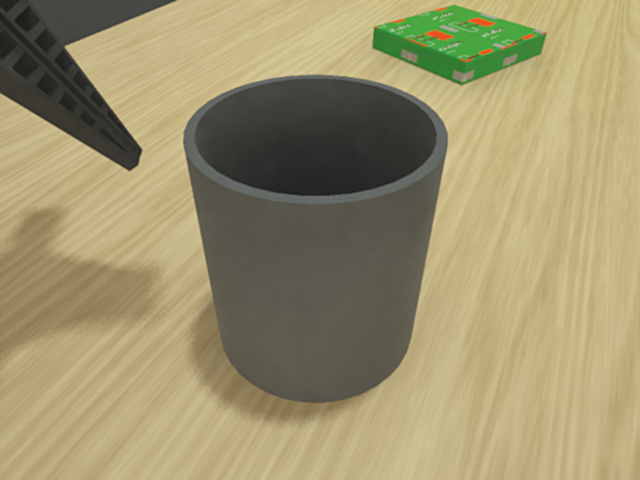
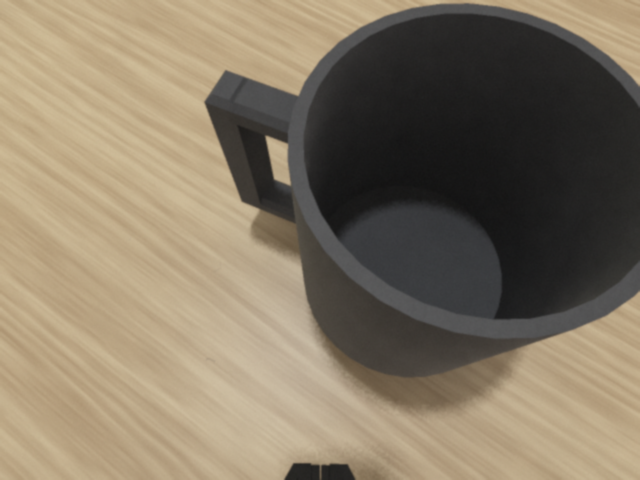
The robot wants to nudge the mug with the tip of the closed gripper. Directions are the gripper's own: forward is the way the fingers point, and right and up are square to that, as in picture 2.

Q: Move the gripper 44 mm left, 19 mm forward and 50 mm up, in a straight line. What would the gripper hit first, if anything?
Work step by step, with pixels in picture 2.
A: Path of the gripper's tip: (320, 472) to (145, 234)
Height above the table: 65 mm to 76 mm
Nothing is in the way.
Answer: Nothing

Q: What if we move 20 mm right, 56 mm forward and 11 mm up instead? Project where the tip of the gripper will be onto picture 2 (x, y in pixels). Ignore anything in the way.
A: (380, 328)

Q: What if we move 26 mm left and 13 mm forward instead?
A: (217, 432)

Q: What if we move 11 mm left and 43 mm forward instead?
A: (288, 376)
